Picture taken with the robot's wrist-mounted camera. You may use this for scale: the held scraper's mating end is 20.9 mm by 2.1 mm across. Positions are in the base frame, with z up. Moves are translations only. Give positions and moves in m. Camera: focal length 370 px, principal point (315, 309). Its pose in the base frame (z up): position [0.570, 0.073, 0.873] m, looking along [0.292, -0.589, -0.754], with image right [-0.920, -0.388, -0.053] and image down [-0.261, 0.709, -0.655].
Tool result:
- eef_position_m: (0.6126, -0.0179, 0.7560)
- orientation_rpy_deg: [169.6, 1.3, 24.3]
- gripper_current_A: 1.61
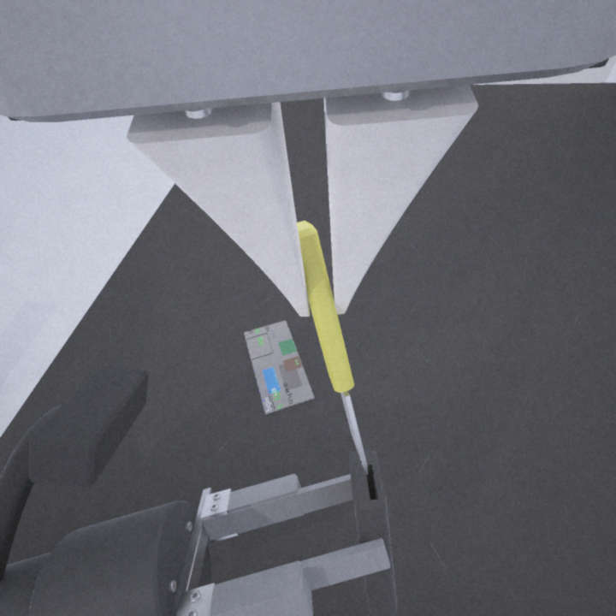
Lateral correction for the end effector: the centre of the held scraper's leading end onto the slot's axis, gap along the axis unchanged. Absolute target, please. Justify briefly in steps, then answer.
Now at (0.6126, -0.0179, 0.7560)
Move by (-0.0048, 0.0030, 0.0030)
x: 0.6126 - 0.0048 = 0.6078
y: -0.0179 + 0.0030 = -0.0149
z: 0.7560 + 0.0030 = 0.7590
Answer: (0.6078, -0.0149, 0.7590)
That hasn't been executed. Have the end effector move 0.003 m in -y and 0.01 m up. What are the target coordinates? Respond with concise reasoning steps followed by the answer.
Now at (0.6126, -0.0179, 0.7560)
Move by (0.0000, -0.0030, 0.0100)
x: 0.6126 + 0.0000 = 0.6126
y: -0.0179 - 0.0030 = -0.0209
z: 0.7560 + 0.0100 = 0.7660
Answer: (0.6126, -0.0209, 0.7660)
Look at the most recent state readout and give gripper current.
1.61 A
